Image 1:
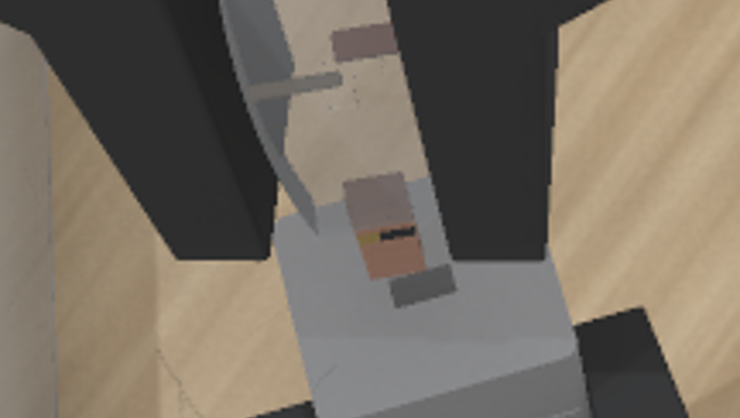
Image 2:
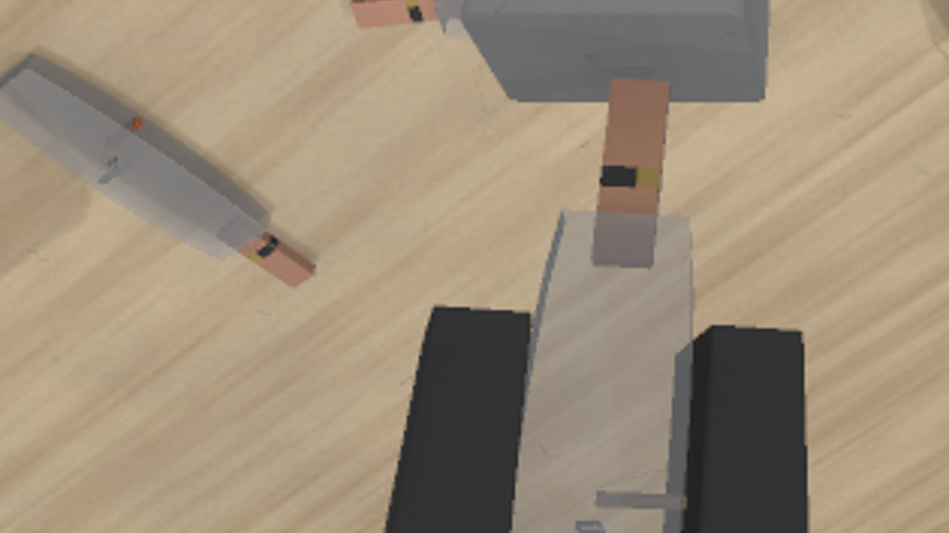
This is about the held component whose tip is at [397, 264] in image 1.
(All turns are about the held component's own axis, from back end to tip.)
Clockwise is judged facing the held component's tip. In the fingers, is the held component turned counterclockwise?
No

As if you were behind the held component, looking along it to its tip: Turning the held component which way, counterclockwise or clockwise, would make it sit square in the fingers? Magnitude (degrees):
Clockwise, 12.0°

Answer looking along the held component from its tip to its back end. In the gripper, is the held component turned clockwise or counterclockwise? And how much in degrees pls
Clockwise, 12.0°
